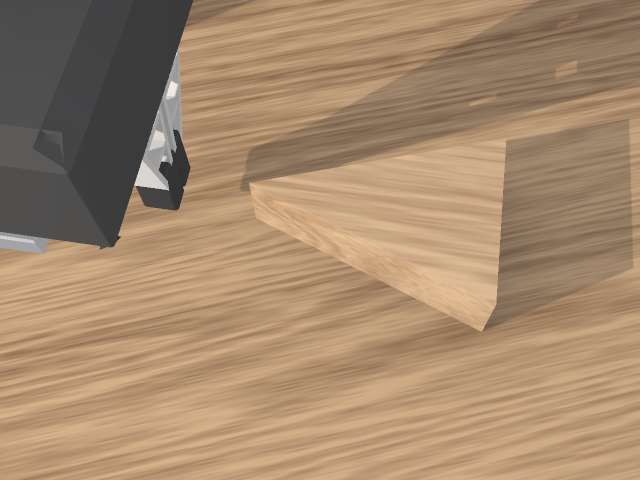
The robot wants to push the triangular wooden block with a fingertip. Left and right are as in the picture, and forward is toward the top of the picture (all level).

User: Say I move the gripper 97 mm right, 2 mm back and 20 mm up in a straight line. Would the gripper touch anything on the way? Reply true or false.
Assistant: true
